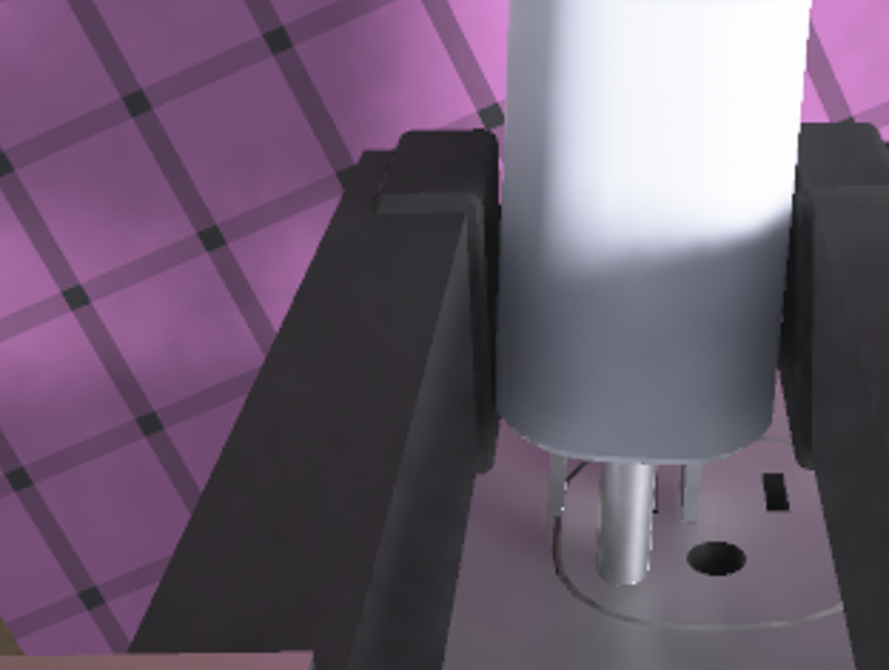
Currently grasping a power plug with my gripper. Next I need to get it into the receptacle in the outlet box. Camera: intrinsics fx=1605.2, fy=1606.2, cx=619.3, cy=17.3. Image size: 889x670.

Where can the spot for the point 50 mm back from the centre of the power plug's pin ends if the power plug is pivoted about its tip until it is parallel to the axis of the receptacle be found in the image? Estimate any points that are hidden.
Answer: (610, 14)

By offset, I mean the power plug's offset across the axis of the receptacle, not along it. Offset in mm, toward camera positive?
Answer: 3.0 mm

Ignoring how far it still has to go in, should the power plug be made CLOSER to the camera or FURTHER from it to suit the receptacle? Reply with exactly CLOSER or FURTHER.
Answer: FURTHER

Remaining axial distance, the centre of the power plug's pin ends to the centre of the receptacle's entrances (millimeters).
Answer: 0.6 mm

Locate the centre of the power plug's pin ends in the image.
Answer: (622, 535)

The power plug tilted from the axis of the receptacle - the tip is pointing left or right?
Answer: left

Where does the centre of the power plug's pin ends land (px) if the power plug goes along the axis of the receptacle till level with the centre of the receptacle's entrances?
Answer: (622, 540)

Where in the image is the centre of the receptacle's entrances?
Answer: (713, 522)
